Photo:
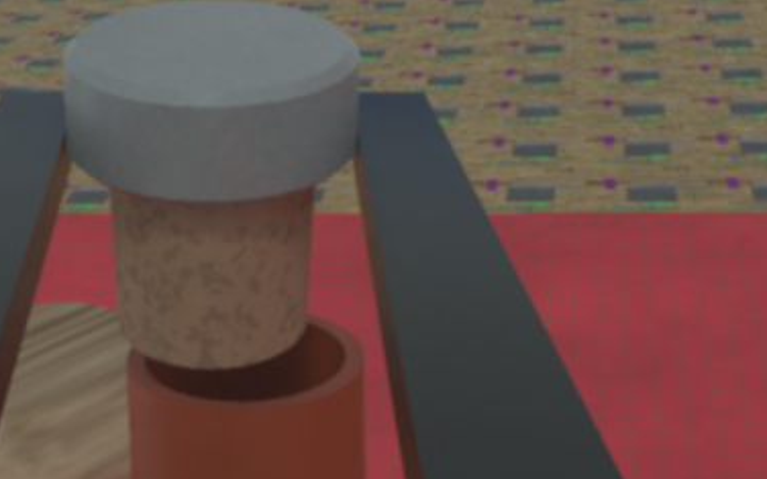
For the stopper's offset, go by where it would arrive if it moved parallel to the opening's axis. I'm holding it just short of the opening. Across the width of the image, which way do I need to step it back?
To the right.
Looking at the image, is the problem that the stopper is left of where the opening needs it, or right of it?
It's left of it.
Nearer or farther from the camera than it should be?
nearer
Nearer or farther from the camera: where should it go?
farther
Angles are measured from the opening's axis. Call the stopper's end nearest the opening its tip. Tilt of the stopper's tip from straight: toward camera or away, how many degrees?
Away, 7°
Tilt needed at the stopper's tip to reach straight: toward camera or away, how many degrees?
Toward, 7°
